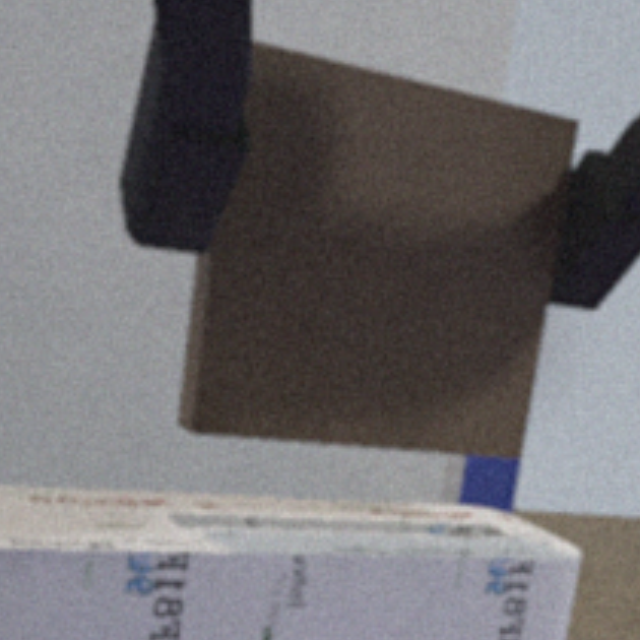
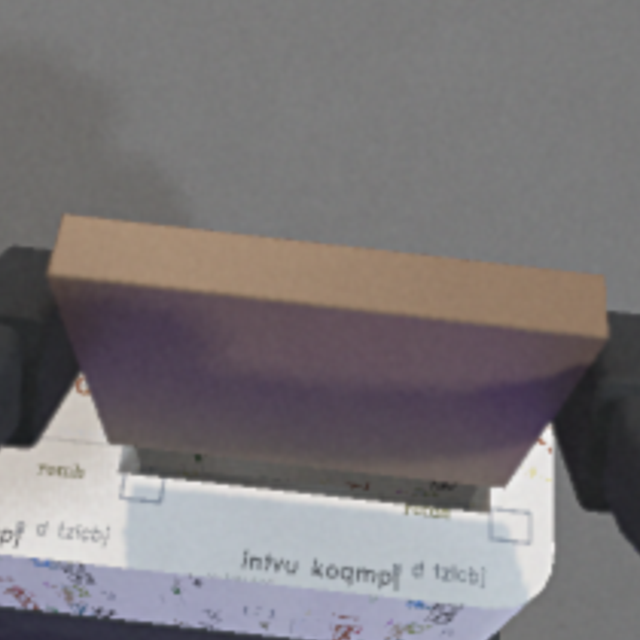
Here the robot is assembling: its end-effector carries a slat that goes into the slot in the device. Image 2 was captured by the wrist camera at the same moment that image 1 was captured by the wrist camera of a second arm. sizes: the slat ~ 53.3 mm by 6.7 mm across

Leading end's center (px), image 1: (359, 443)
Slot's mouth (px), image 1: (347, 525)
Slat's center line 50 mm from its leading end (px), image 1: (409, 95)
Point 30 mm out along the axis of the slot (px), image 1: (375, 327)
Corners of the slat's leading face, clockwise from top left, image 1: (176, 425), (500, 451), (521, 459), (190, 434)
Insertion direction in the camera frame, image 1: [-0.15, 0.97, 0.21]
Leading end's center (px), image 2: (309, 442)
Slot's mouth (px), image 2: (306, 468)
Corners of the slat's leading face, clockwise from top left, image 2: (118, 396), (505, 440), (504, 489), (108, 444)
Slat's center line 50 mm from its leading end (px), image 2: (329, 282)
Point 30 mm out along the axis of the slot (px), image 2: (313, 398)
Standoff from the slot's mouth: 12.6 mm
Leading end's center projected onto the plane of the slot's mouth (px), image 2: (306, 468)
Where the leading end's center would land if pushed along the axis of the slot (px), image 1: (347, 525)
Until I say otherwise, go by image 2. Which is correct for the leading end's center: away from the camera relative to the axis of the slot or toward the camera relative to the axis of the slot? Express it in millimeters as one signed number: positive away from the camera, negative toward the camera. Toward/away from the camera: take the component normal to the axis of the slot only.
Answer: 0.0
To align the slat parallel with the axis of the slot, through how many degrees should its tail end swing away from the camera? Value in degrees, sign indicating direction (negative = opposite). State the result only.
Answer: 0
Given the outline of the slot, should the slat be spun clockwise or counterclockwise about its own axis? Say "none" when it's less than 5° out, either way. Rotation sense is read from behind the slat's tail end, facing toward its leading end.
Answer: none
